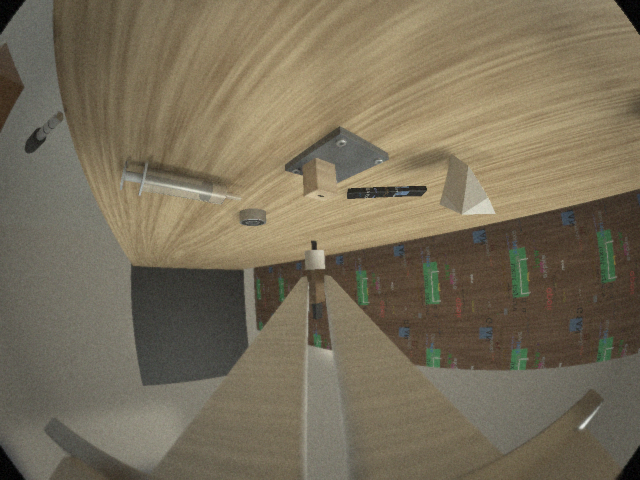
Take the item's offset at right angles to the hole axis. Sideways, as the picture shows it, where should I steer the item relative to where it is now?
Further right

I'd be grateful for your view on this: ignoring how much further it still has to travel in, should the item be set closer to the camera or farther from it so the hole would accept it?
farther

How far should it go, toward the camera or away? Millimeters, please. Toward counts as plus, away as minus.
-5 mm
